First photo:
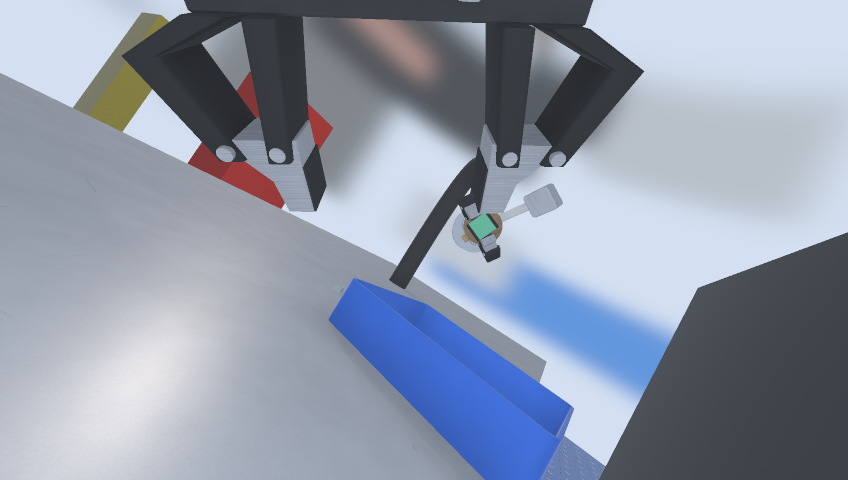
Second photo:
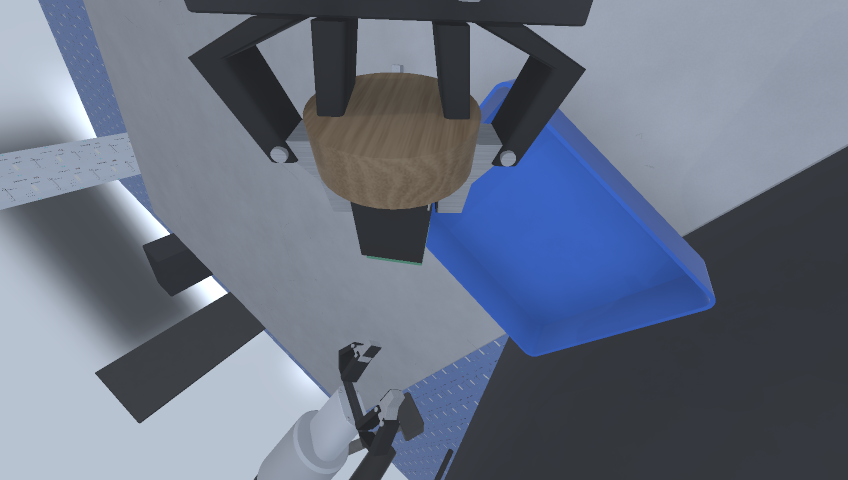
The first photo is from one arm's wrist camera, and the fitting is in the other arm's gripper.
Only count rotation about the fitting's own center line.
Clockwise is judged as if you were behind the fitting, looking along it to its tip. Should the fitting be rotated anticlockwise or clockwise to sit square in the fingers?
Anticlockwise

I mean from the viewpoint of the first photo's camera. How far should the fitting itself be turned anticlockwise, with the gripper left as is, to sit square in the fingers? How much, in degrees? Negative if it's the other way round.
-9.7
